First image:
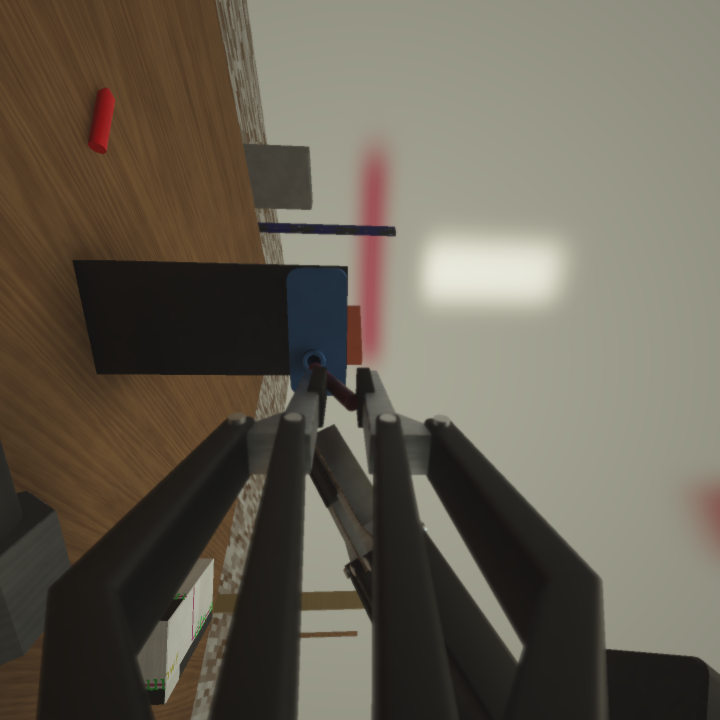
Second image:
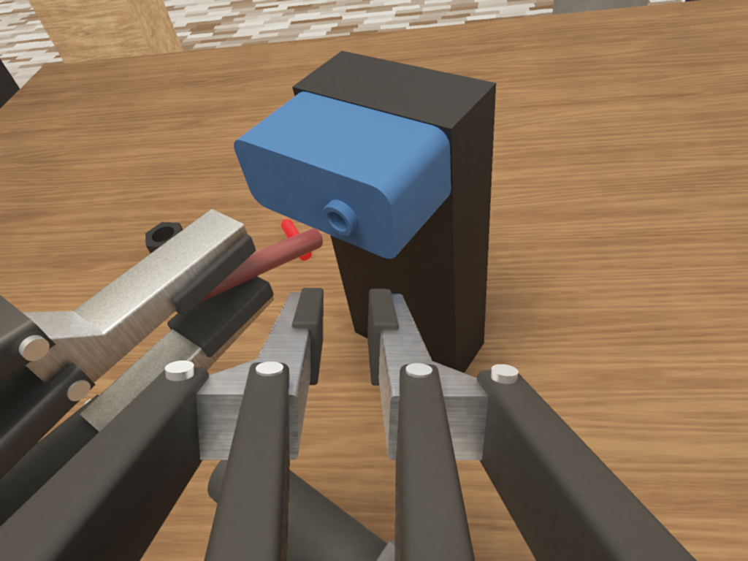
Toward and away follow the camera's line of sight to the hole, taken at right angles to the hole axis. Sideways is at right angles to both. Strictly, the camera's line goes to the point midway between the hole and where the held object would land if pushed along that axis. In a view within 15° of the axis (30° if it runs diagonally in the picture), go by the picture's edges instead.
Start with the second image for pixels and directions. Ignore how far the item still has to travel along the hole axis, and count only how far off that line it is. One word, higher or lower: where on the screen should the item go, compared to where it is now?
lower

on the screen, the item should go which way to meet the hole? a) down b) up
a

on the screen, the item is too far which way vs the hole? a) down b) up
b

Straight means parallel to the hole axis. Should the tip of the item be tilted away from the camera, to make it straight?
No

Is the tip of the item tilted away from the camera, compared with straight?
Yes

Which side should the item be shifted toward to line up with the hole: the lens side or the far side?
the far side

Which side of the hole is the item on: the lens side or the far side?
the lens side

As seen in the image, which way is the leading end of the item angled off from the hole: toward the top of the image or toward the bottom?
bottom
